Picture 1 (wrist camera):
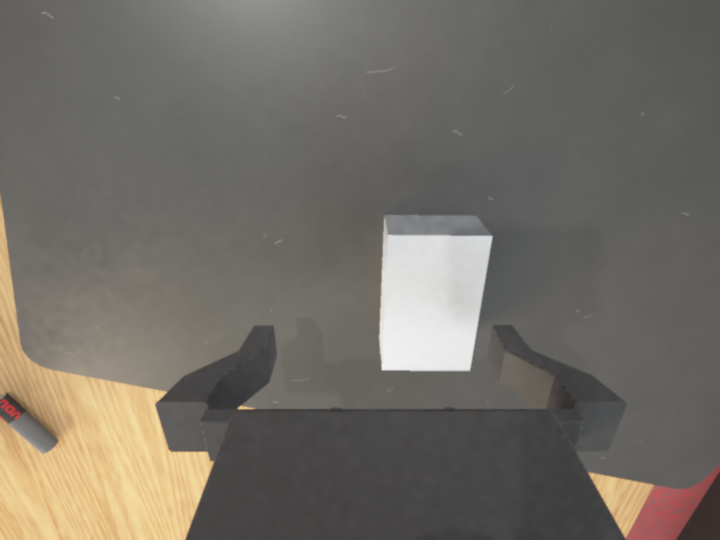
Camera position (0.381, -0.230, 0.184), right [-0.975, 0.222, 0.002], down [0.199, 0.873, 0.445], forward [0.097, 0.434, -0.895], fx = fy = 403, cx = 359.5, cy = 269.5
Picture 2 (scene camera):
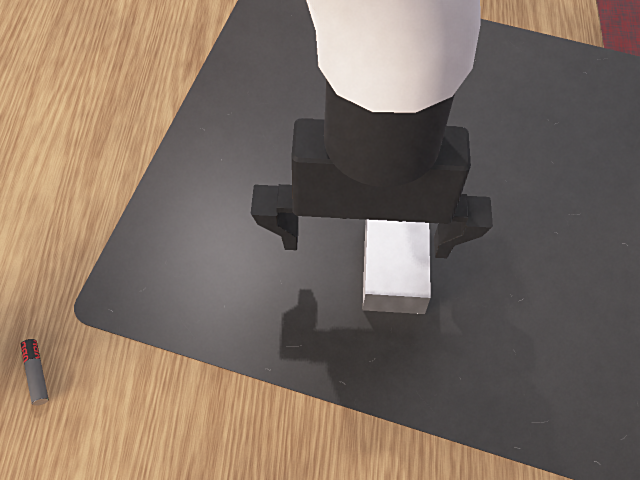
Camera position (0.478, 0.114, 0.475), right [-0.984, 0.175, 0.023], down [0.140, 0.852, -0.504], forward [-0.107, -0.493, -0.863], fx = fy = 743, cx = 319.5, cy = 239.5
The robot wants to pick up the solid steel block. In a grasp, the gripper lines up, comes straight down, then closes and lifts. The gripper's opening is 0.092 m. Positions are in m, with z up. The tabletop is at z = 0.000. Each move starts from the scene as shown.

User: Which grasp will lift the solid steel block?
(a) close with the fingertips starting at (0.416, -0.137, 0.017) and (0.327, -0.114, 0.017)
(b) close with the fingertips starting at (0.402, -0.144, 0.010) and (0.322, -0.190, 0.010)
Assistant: (a)

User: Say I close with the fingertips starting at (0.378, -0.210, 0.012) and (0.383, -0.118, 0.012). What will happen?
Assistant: A finger hits the solid steel block on the way in.

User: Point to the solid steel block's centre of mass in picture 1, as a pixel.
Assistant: (428, 294)
